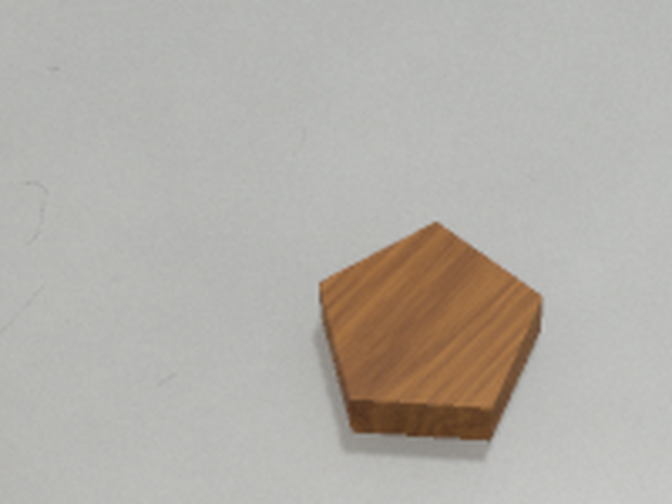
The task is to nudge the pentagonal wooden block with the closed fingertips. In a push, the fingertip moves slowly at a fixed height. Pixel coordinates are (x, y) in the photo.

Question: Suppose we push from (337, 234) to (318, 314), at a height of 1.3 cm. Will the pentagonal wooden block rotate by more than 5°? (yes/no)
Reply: yes
